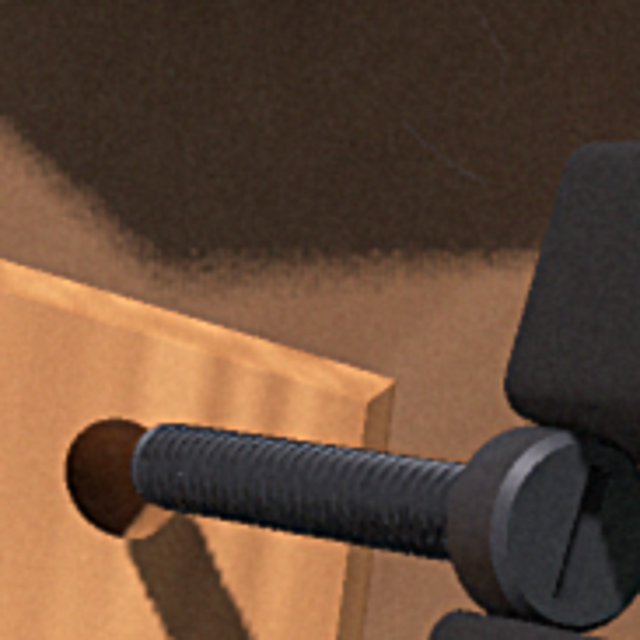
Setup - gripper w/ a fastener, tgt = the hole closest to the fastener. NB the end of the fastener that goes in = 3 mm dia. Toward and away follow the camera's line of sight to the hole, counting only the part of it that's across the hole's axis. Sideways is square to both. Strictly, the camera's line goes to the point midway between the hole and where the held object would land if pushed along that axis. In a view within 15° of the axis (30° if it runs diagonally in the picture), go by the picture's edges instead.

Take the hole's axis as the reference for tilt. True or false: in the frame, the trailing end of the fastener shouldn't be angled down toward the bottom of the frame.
True
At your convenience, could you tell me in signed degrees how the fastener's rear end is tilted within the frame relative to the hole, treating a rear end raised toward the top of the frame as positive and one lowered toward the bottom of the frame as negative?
-19.8°
